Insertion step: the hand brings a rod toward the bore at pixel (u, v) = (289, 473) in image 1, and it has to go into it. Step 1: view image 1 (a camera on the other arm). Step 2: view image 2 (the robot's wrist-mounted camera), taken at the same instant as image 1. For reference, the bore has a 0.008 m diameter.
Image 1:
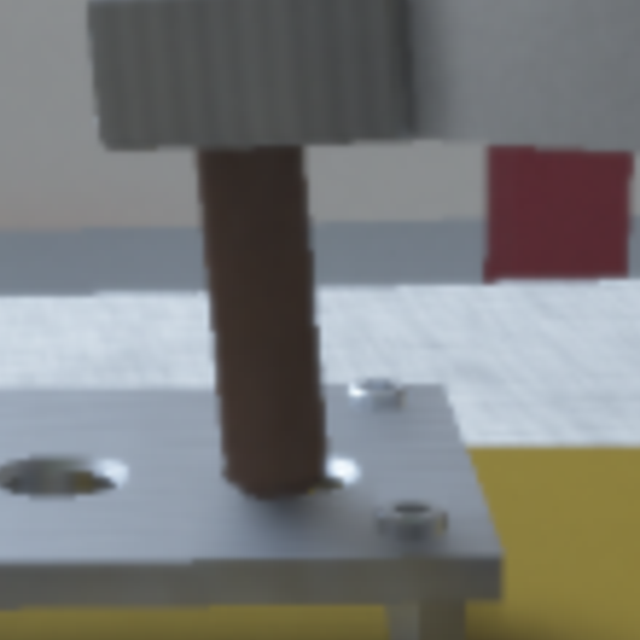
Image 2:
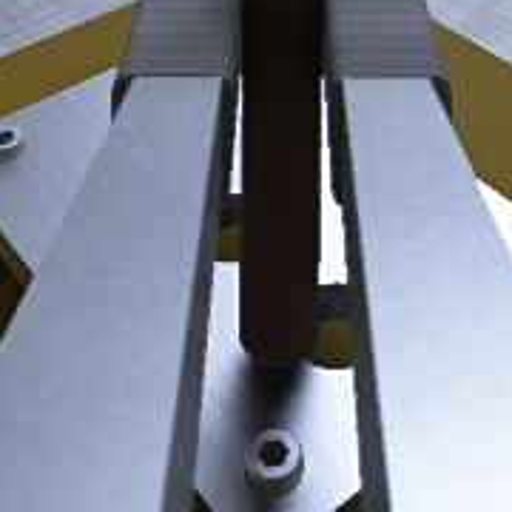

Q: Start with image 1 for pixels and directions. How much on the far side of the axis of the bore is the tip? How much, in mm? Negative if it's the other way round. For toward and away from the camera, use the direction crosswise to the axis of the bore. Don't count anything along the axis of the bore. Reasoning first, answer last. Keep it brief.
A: Image 1: tip at (278, 492), bore at (289, 473)
Image 2: tip at (278, 347), bore at (336, 324)
Let g be the gap along the axis, d the offset away from image 1's camera, and s the offset to the right in image 1
s ≈ -0.8 mm
In image 1 it looks -1.3 mm out along the axis: 0.96 g + 0.29 d = -1.3
In image 2 it looks -5.1 mm across the axis (right is positive): 0.8 d + 0.6 s = -5.1
Solving: g = 0.4 mm, d = -5.8 mm
=> -5.8
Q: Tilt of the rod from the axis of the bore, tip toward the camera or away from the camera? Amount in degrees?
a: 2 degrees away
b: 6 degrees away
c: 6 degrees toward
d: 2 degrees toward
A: c
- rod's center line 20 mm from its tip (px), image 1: (252, 188)
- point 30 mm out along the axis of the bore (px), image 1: (287, 26)
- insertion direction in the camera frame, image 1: [-0.01, 0.92, 0.40]
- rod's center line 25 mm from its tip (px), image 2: (282, 60)
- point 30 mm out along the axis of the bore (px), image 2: (326, 10)
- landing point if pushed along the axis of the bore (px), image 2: (279, 352)
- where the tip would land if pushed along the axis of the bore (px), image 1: (278, 498)
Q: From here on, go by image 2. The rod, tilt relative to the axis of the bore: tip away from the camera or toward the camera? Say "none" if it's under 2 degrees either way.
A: toward
